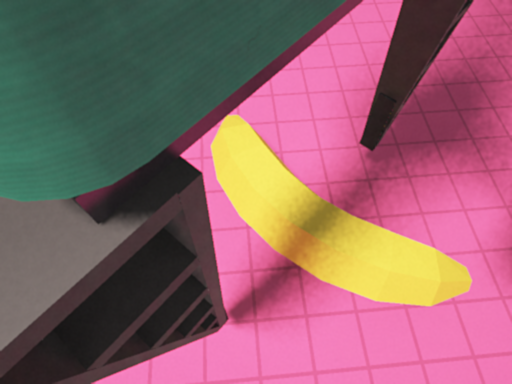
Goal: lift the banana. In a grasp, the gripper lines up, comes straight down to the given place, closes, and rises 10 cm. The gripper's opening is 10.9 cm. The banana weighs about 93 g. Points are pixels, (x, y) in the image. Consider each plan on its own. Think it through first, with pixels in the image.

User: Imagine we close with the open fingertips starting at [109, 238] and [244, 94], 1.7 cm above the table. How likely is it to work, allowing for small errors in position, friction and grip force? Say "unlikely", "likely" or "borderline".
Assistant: Way in: clear.
The fingers overlap it by 0.2 cm from their tips.
They only catch its edge, so the first finger pushes it aside.
Answer: unlikely

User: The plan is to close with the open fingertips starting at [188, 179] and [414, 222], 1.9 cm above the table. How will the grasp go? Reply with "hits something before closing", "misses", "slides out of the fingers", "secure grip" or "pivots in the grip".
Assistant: Way in: clear.
The fingers overlap it by 1.2 cm from their tips.
They meet a corner or a slope.
That's too steep for friction to hold.
Answer: slides out of the fingers
